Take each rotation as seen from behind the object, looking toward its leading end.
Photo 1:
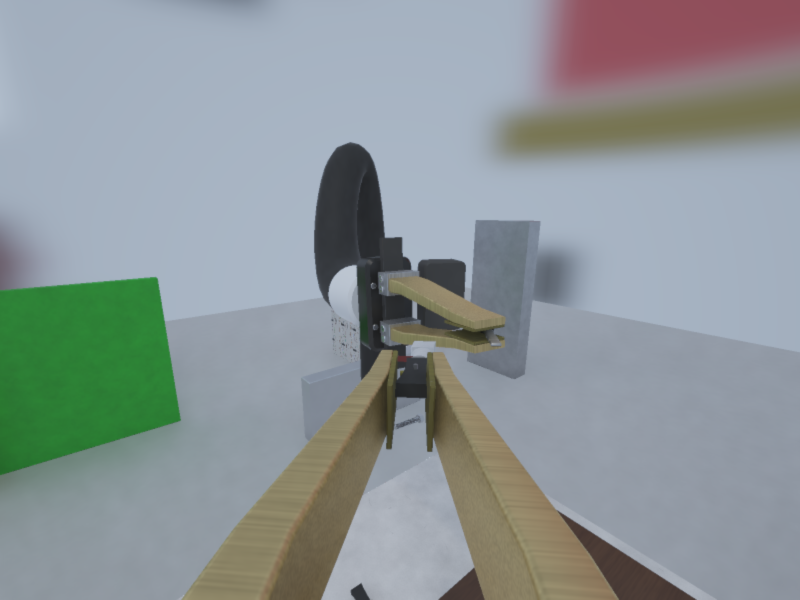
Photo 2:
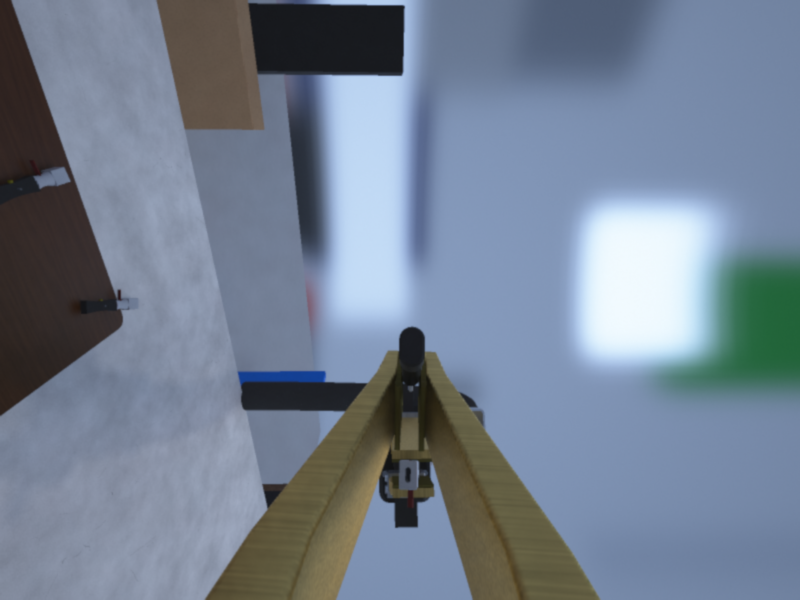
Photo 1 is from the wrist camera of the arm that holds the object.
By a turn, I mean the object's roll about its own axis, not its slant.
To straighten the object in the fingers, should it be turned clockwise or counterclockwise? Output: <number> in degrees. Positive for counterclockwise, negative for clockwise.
-2.9

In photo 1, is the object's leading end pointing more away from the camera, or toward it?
Away

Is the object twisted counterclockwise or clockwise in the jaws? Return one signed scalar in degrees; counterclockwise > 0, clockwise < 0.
2.9
